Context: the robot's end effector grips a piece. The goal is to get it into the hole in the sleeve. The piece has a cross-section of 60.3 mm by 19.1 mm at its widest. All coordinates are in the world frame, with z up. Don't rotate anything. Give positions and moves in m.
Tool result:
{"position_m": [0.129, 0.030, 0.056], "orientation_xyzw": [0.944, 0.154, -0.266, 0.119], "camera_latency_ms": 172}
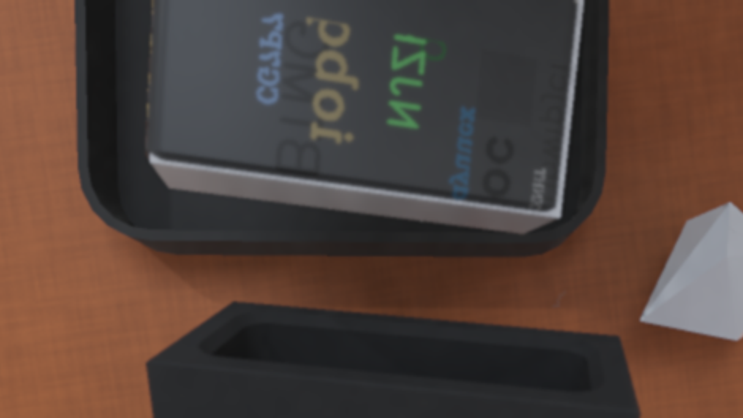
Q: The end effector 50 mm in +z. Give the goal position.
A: [0.129, 0.030, 0.106]
